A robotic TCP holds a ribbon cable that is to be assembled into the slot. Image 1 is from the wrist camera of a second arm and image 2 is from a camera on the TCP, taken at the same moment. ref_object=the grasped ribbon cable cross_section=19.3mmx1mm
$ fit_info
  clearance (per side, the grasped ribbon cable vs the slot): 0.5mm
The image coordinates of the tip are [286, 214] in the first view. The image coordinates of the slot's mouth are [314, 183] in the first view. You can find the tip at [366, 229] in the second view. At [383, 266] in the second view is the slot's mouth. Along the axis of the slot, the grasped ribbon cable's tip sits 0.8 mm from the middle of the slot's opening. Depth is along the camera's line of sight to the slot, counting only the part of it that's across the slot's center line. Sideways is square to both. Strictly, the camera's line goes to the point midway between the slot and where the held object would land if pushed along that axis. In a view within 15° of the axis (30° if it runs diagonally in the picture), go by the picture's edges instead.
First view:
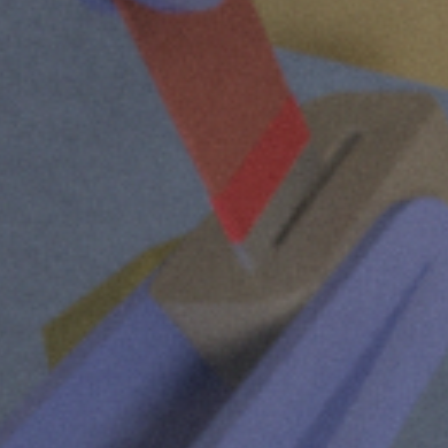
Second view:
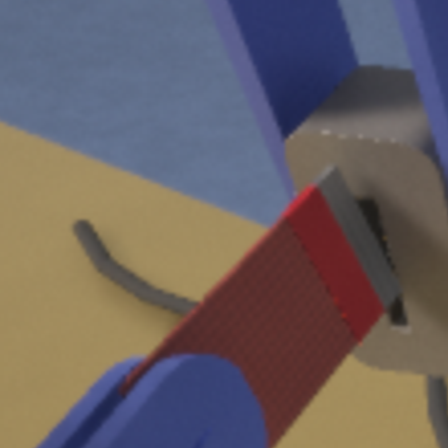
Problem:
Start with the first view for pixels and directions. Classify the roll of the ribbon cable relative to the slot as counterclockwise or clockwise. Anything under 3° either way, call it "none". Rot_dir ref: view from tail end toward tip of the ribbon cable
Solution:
counterclockwise
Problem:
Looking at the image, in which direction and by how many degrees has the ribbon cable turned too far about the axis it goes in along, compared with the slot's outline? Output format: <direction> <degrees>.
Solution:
counterclockwise 9
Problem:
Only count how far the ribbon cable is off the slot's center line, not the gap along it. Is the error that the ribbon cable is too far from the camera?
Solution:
No
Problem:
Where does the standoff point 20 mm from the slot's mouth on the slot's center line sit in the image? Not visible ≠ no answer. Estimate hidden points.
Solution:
[222, 42]
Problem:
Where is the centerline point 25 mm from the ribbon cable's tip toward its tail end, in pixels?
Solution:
[198, 21]
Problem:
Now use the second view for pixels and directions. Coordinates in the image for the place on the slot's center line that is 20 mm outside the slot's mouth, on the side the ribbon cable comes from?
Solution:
[306, 370]
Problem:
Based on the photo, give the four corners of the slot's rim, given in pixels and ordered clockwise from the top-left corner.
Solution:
[355, 198], [373, 200], [408, 330], [392, 328]
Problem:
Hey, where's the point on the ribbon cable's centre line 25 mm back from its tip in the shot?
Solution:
[243, 371]
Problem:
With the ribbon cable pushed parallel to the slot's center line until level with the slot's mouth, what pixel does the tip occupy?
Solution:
[369, 225]
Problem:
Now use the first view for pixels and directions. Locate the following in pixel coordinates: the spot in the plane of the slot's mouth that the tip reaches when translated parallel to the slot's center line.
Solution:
[289, 219]
